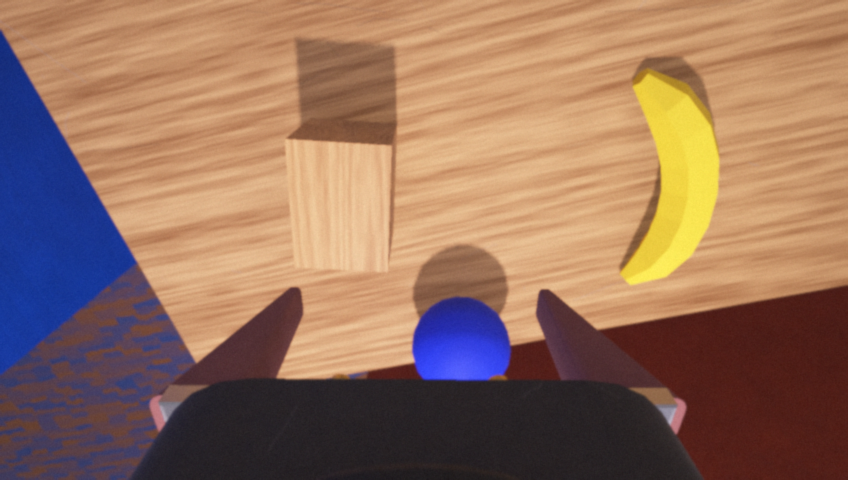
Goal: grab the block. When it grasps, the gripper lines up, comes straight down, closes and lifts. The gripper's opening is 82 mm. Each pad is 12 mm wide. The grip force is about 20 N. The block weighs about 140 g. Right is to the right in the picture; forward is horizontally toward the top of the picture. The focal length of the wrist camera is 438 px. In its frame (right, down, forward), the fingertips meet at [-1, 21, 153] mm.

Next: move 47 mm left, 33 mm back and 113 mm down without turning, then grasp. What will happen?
It's held firmly, and lifts cleanly.

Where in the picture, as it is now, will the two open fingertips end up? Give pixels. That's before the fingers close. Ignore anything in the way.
[276, 242] and [410, 243]

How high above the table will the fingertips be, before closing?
40 mm
